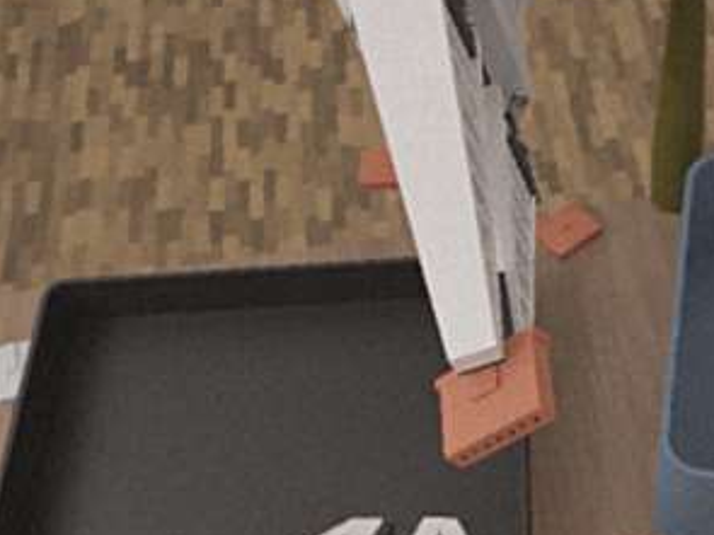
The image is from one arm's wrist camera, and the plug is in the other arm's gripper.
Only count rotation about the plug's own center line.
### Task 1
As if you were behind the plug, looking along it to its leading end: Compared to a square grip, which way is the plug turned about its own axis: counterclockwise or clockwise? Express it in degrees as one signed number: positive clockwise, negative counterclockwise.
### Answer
18
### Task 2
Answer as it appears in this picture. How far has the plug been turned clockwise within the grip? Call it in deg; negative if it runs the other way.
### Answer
-18
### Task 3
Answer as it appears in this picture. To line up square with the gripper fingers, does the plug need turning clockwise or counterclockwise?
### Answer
Clockwise
